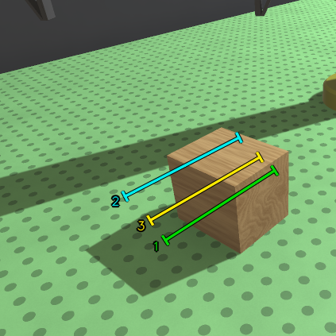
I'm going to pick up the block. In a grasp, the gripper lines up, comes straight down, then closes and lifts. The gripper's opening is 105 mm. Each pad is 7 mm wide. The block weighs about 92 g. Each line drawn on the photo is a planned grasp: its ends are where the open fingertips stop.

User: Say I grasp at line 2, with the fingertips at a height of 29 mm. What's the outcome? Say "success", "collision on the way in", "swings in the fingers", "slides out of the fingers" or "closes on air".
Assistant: closes on air
